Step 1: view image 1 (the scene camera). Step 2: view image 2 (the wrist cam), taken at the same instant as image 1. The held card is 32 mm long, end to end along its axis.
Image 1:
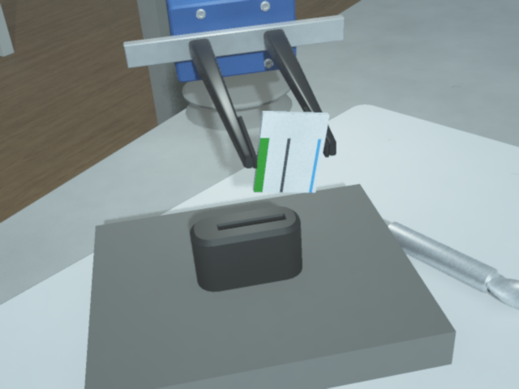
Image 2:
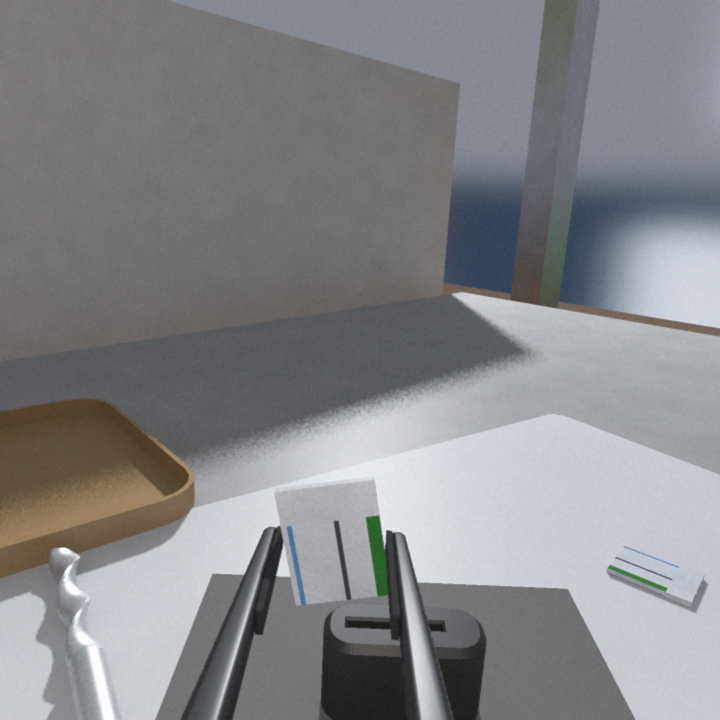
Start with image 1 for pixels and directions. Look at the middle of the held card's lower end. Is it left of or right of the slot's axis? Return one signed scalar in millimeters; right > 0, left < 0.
13.1

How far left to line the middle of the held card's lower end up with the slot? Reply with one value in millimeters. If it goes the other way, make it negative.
13.1

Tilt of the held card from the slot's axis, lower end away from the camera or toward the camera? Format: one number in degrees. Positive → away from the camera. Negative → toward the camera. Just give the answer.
-1.8

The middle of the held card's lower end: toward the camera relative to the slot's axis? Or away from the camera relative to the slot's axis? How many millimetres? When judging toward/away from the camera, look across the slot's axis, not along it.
away, 5.0 mm

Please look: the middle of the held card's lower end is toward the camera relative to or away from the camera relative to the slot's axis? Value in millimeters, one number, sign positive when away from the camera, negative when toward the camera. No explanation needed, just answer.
5.0

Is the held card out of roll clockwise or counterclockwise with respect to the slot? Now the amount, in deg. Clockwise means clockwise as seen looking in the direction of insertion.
0.0°

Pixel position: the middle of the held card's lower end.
(284, 191)

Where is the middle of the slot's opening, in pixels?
(251, 221)

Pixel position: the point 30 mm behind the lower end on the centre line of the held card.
(295, 118)

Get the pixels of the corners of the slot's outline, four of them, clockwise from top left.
(218, 224), (282, 214), (284, 218), (219, 229)

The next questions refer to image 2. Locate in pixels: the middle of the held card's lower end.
(343, 598)

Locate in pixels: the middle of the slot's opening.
(395, 623)

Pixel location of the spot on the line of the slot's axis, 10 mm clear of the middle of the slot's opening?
(397, 591)

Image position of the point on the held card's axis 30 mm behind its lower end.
(325, 491)

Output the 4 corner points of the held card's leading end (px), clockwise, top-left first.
(296, 600), (390, 590), (391, 595), (296, 606)

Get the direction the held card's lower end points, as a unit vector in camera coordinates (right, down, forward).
[0.14, 0.95, 0.27]

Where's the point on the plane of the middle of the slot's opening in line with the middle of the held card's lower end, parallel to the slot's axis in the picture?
(342, 629)

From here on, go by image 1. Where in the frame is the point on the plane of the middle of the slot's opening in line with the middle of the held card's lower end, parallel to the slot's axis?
(285, 211)

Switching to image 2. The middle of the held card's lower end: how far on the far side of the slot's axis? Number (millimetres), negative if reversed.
-3.6

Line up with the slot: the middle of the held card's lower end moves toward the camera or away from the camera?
away
